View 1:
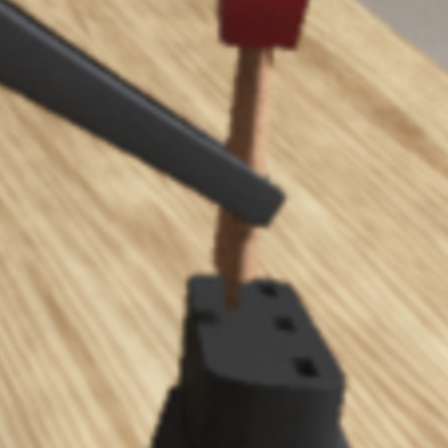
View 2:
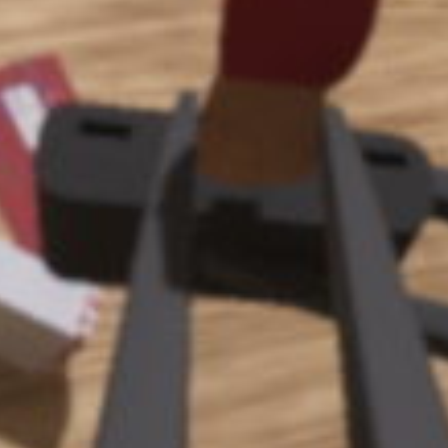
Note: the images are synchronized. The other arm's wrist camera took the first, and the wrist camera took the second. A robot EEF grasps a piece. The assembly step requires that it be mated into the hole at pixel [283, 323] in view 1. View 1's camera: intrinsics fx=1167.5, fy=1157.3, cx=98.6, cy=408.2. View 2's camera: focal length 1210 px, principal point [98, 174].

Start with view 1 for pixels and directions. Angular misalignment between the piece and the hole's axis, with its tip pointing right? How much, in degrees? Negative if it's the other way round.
1
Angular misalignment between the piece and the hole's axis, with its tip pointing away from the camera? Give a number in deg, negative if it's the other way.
1
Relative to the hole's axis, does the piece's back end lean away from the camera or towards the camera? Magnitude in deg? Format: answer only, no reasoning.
towards, 1 degree
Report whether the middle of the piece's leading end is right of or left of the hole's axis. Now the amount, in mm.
left, 9 mm
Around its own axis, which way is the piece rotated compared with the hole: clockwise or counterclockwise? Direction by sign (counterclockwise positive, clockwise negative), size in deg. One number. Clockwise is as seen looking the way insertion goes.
0
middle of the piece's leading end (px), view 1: [230, 303]
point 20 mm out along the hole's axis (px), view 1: [298, 203]
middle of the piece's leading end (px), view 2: [242, 181]
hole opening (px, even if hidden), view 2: [242, 144]
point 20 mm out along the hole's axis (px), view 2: [256, 85]
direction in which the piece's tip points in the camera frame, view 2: [-0.03, 0.46, 0.89]
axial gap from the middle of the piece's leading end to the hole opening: 3 mm
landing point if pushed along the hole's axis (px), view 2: [240, 188]
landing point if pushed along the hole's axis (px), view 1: [228, 319]
